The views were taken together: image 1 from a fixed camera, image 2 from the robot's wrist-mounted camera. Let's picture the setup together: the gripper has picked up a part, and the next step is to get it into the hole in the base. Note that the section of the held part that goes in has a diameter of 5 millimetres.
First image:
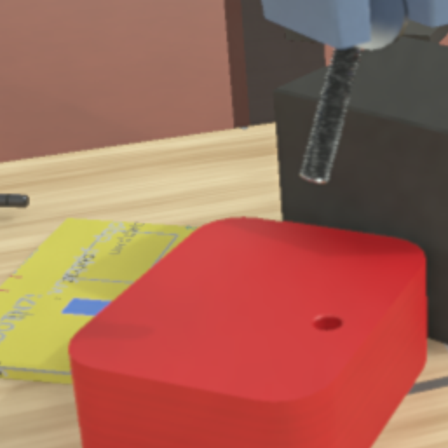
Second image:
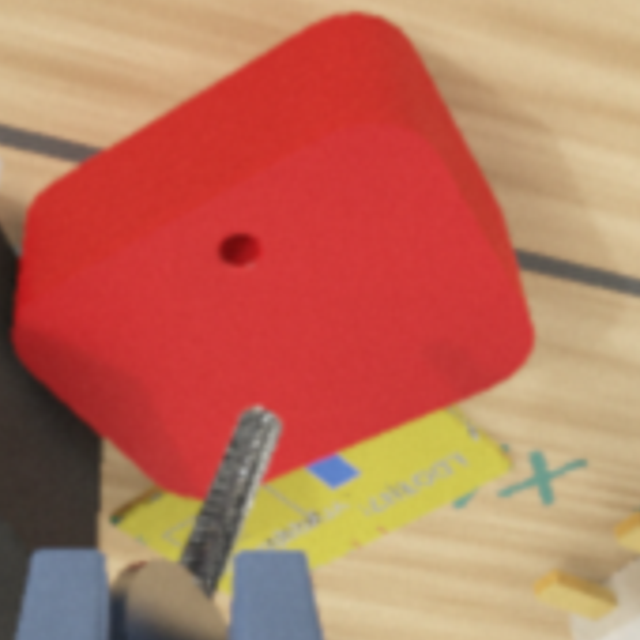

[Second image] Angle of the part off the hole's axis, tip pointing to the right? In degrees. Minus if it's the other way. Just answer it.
+19.6
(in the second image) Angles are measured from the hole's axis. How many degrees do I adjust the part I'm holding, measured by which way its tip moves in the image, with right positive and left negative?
-19.6°
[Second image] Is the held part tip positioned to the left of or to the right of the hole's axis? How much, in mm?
Right, 1.3 mm
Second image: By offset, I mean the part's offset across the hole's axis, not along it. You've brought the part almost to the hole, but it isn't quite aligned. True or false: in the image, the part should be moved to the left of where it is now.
True
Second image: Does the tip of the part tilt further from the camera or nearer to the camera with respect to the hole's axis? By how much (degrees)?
Further, 2.5 deg
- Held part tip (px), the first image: (313, 178)
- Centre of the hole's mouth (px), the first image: (327, 322)
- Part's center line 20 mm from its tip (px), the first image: (343, 65)
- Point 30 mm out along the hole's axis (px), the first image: (319, 169)
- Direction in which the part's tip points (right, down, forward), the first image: [-0.27, 0.94, 0.19]
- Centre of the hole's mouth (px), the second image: (239, 251)
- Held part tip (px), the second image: (261, 422)
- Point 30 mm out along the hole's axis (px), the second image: (250, 431)
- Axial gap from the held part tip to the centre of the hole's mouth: 28.7 mm
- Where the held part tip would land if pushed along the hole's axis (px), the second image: (250, 251)
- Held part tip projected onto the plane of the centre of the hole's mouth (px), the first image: (322, 324)
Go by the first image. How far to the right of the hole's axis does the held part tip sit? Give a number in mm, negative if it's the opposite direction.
-1.1
